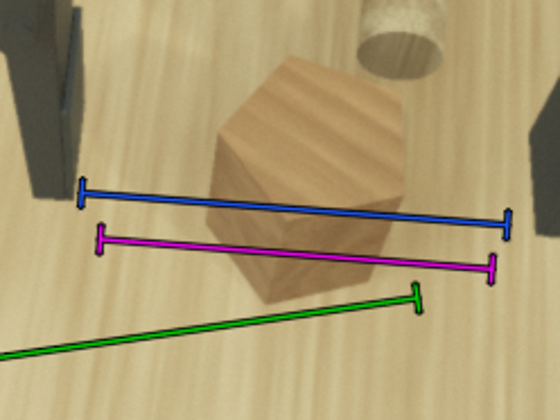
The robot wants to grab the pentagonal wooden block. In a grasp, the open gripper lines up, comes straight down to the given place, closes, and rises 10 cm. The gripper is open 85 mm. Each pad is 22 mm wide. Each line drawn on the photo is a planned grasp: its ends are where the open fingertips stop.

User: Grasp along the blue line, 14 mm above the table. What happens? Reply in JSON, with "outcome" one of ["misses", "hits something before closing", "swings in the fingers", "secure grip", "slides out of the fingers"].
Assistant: {"outcome": "secure grip"}
